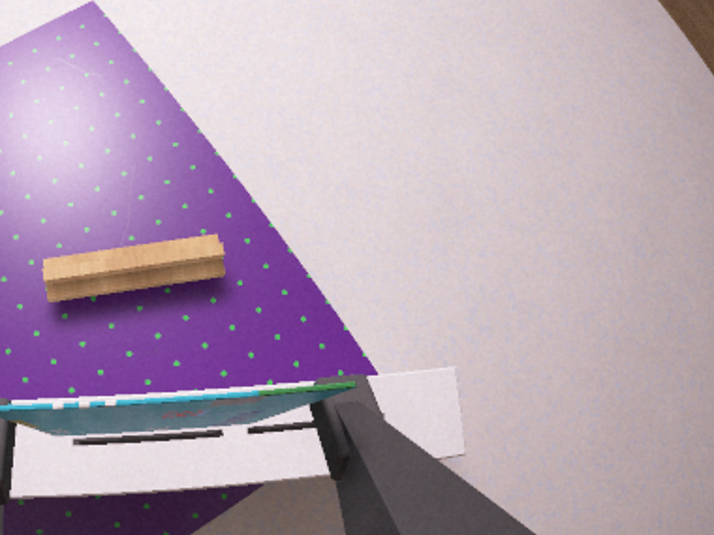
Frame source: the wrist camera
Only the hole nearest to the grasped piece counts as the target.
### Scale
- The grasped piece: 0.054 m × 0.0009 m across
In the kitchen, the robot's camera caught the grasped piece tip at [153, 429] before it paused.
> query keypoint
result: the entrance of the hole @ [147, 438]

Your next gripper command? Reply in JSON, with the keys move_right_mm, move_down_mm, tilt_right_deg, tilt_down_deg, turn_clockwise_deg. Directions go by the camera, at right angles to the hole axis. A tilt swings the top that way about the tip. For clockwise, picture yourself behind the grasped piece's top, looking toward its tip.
{"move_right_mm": 0.0, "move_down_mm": 0.0, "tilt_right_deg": 0, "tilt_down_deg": 0, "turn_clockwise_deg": 0}
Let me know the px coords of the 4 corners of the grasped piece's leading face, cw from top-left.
[60, 432], [245, 421], [245, 424], [60, 436]
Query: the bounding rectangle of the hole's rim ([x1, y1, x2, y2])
[71, 429, 223, 446]
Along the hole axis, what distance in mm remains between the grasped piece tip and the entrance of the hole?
Unclear from nearly end-on: about 43 to 67 mm. A look from the side would settle it.
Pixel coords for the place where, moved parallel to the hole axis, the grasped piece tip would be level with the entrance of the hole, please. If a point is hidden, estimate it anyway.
[147, 438]
